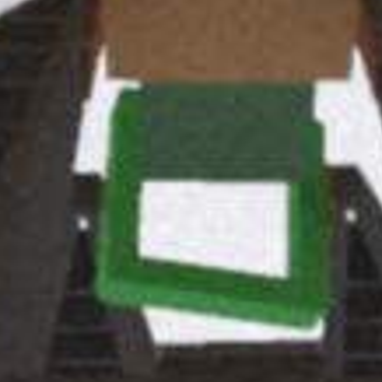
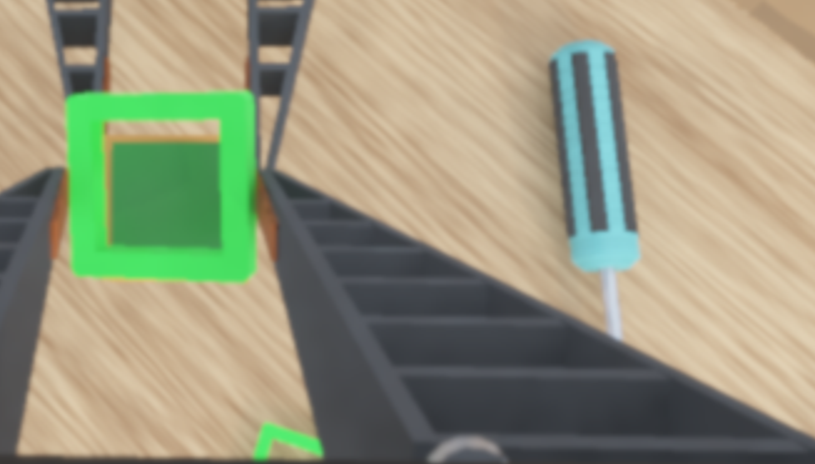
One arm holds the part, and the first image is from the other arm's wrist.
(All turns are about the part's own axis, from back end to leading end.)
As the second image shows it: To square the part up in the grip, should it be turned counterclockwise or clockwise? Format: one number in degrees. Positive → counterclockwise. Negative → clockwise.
-2
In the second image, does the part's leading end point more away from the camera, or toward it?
Away
